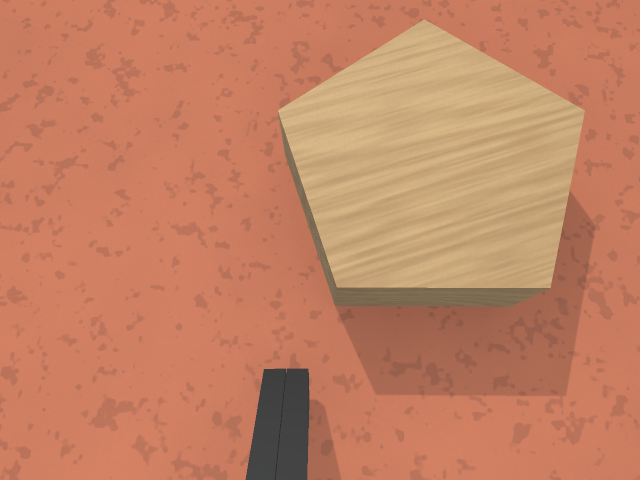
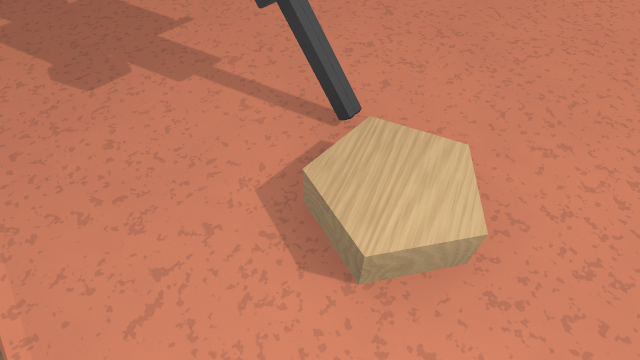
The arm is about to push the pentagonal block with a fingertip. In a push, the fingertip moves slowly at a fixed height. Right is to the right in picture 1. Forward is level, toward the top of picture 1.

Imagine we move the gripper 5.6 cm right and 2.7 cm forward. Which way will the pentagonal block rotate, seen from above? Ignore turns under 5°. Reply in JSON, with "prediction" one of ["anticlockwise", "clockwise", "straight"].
{"prediction": "anticlockwise"}

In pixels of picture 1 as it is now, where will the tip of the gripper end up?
[484, 283]

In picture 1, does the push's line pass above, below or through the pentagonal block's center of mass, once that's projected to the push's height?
Below it
